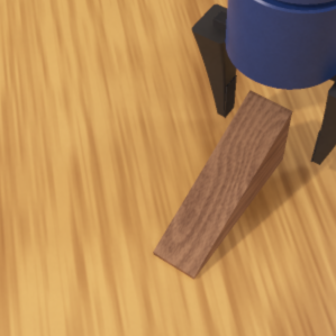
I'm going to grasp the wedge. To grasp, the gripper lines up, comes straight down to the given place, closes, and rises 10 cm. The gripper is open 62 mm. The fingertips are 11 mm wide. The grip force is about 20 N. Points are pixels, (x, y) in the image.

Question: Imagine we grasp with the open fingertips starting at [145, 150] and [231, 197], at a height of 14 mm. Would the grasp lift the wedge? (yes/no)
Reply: no
